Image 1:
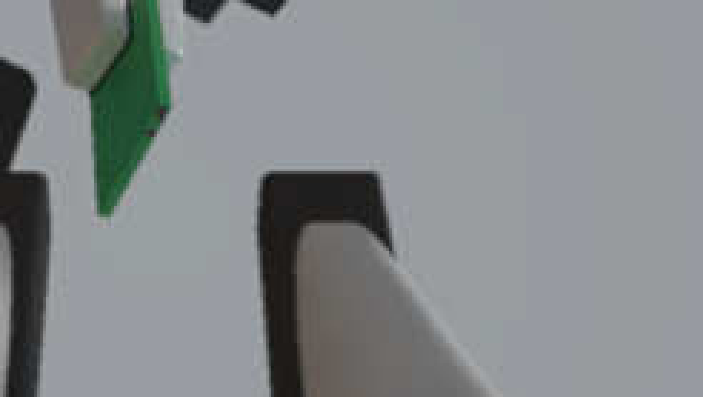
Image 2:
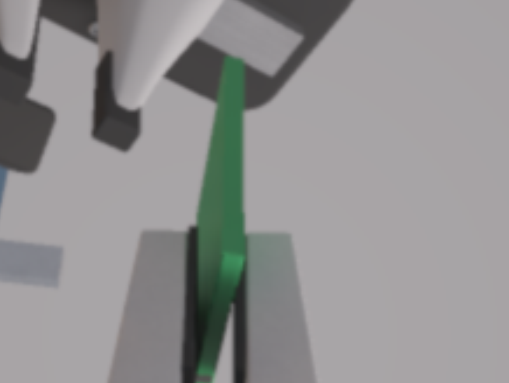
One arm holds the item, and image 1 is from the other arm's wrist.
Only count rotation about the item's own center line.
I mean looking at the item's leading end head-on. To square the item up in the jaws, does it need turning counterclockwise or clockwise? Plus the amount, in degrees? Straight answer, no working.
8 deg clockwise
